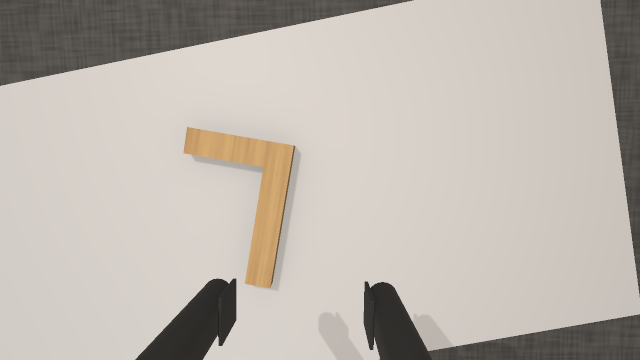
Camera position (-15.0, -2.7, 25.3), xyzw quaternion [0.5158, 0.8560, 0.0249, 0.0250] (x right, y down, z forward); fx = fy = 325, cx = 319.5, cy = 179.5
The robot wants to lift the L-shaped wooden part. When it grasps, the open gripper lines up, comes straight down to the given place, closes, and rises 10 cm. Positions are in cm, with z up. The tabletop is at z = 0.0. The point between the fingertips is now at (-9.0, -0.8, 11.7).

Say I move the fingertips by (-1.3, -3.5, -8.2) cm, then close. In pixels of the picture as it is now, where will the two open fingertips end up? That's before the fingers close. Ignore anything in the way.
(232, 206) and (312, 208)

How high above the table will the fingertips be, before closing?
3.4 cm

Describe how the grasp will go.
The fingers miss it, and close on air.

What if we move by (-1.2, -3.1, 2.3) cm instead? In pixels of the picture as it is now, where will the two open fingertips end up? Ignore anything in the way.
(156, 258) and (309, 261)

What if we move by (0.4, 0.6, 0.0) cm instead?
(245, 314) and (372, 316)

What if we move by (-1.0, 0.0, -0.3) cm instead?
(248, 277) and (373, 280)

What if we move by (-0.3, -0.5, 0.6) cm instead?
(225, 295) and (358, 298)
